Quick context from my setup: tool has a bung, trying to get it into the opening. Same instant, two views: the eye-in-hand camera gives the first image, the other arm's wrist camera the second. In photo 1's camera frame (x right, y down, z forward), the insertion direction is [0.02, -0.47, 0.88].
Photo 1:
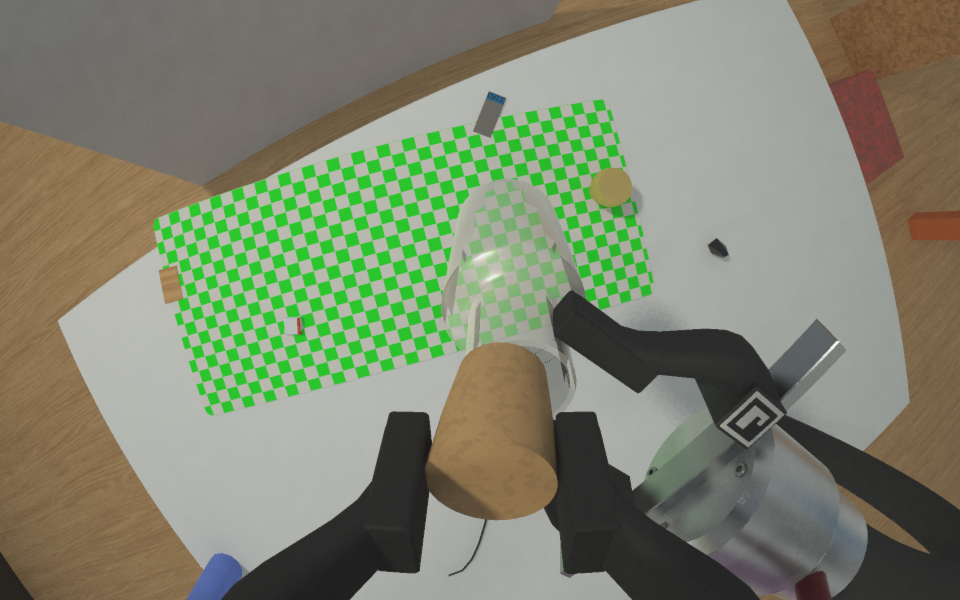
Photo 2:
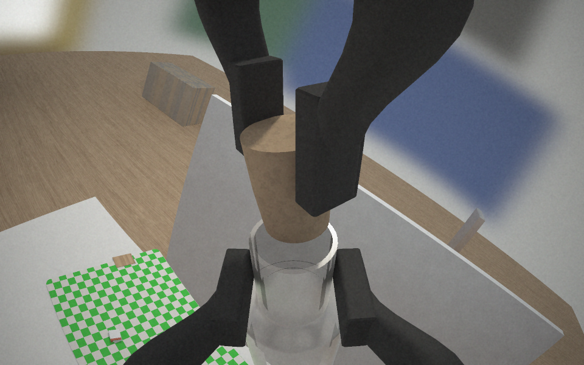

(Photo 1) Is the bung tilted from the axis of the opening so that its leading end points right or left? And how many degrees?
5° right
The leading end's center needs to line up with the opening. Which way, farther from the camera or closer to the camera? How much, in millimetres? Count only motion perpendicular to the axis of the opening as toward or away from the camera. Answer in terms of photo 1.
5.2 mm farther
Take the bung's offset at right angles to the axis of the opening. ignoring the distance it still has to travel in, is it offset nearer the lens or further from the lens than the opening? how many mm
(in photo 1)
nearer the lens, 5.2 mm
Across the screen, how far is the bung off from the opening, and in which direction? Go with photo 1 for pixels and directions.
4.5 mm to the left
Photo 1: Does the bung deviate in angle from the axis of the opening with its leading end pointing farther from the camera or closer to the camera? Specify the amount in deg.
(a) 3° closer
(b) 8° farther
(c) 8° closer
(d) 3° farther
a
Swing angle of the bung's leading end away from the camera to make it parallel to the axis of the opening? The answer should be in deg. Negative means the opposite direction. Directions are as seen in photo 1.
3
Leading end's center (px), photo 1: (502, 378)
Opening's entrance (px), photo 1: (520, 387)
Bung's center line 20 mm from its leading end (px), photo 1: (495, 434)
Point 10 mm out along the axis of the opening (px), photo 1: (521, 412)
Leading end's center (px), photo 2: (296, 220)
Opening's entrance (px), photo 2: (293, 238)
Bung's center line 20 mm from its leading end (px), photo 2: (291, 172)
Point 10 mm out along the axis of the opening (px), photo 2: (293, 216)
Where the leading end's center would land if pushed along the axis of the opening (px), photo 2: (296, 225)
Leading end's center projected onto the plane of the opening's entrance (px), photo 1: (502, 373)
